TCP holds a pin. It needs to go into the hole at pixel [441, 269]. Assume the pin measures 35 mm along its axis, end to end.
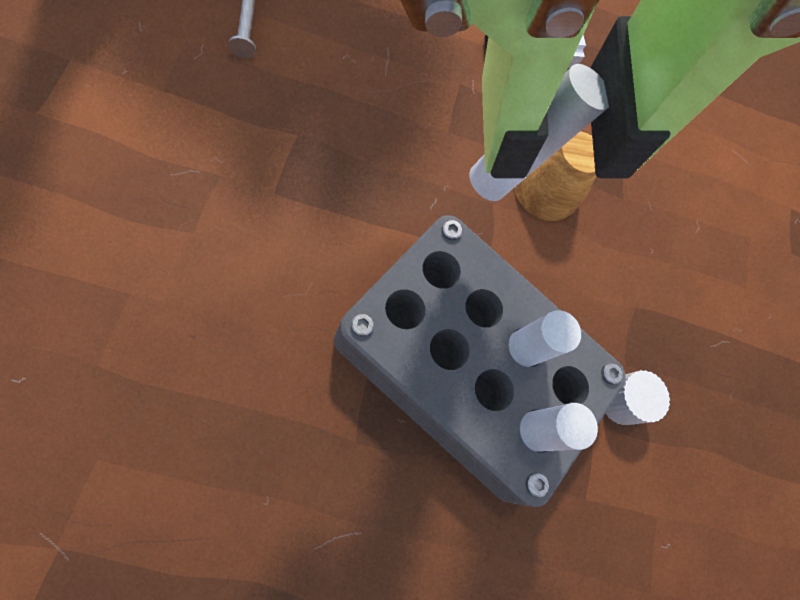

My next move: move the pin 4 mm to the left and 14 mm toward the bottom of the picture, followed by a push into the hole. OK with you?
Not yet. Tilt the pin's top 14° to the left and 6° toward the bottom of the picture, pivoting on its bottom. Then make that move, and push it straight in.
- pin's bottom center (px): (487, 182)
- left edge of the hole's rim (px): (422, 268)
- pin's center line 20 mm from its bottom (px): (539, 133)
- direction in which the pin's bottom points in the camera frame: [-0.45, 0.36, 0.82]
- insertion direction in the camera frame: [-0.22, 0.29, 0.93]
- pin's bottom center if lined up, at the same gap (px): (473, 232)
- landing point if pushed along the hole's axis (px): (454, 225)
